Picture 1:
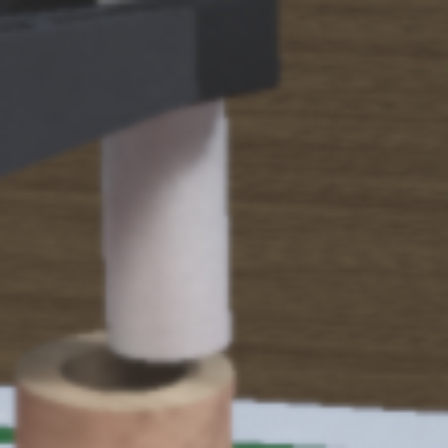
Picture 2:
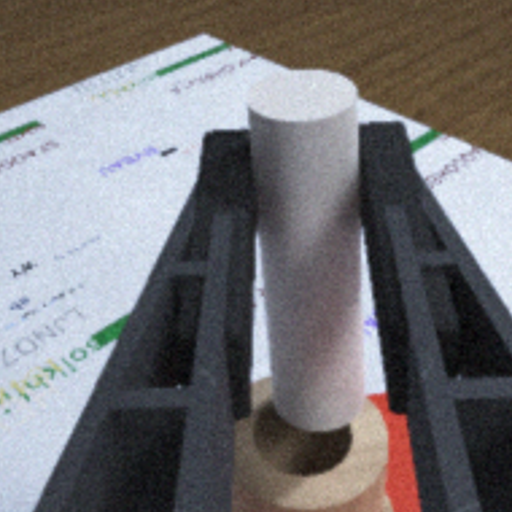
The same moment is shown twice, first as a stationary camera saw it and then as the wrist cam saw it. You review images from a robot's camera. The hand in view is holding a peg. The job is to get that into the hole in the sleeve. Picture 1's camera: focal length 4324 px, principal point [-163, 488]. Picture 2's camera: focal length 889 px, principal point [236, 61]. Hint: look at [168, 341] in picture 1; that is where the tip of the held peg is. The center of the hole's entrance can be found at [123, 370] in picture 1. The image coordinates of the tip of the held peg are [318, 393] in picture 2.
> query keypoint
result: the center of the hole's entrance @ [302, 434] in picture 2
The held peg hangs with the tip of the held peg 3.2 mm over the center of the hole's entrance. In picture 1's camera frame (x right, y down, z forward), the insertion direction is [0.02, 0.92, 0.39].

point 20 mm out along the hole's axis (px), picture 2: [304, 324]

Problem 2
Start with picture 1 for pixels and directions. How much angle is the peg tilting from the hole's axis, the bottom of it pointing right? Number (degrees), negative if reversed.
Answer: 2

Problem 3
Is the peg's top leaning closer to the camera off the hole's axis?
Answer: no
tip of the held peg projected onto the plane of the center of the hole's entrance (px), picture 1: [168, 368]
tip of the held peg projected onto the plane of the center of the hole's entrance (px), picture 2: [318, 410]
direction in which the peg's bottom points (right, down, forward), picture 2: [0.08, 0.90, 0.43]
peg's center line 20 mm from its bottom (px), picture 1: [164, 165]
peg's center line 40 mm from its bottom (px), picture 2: [304, 157]

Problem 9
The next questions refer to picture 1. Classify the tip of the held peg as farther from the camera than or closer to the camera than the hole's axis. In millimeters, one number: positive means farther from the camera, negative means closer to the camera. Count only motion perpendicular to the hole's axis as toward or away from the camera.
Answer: 1

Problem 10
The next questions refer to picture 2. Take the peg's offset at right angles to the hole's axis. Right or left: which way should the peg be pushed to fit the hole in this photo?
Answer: It should be pushed to the left.

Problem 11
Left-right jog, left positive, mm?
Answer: 2 mm
